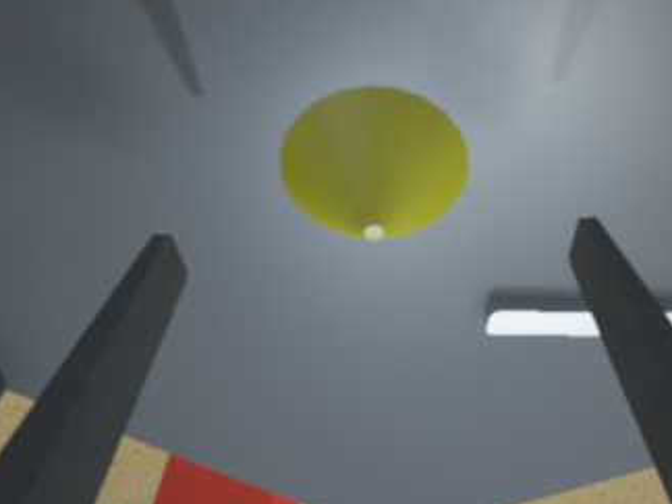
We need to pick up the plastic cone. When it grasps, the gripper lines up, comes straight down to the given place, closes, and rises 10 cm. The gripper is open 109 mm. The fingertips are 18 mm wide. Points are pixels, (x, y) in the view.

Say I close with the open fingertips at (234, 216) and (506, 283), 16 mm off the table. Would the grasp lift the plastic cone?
No.
